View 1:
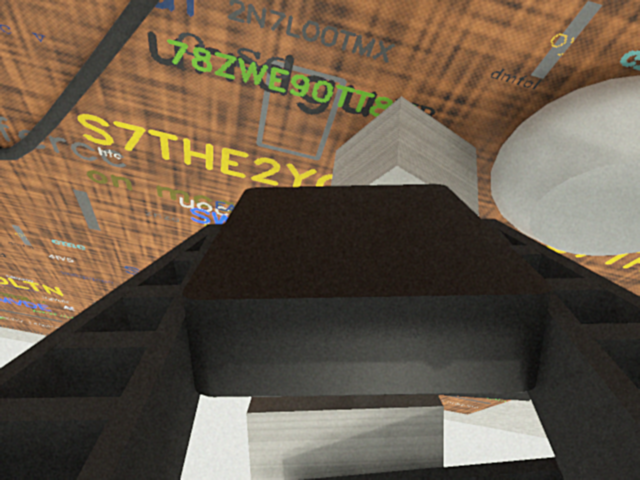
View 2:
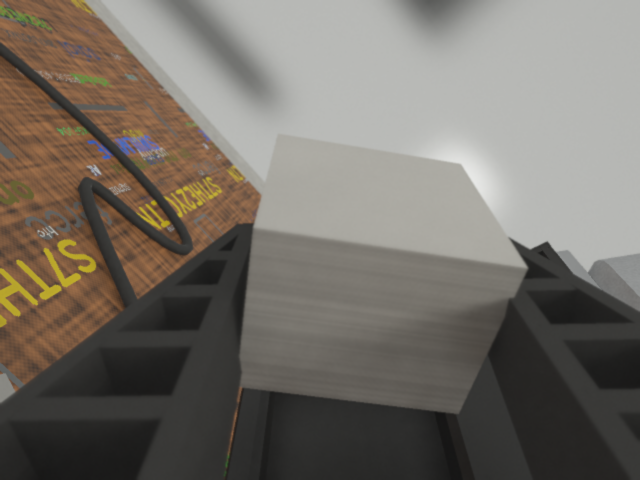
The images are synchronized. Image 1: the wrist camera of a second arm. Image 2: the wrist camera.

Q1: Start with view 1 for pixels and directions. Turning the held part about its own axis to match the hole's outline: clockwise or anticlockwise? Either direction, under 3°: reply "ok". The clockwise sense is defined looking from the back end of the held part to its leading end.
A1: ok

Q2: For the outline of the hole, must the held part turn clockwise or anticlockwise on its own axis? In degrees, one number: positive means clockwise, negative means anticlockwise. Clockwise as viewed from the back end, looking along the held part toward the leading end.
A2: 0

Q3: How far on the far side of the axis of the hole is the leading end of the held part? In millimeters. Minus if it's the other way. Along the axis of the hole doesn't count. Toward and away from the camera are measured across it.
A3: 2.3

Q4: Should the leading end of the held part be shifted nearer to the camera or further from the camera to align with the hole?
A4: nearer

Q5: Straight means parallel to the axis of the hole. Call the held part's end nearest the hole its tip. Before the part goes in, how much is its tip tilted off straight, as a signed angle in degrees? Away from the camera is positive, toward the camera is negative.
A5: +11°

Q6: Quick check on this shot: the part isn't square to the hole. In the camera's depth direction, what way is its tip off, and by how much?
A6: Away from the camera, 11°
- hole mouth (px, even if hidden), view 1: (352, 288)
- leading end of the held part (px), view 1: (341, 368)
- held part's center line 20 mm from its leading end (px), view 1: (343, 437)
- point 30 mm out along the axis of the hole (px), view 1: (351, 391)
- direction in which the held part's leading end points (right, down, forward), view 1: [-0.04, -0.99, -0.16]
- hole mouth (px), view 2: (355, 407)
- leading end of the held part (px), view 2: (345, 324)
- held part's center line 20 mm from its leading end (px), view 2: (363, 252)
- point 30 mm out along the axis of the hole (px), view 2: (356, 312)
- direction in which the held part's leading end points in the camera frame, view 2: [-0.16, 0.84, 0.51]
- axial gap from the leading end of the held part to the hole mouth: 24.3 mm
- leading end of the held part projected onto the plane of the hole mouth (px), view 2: (345, 398)
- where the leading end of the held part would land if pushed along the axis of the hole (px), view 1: (340, 284)
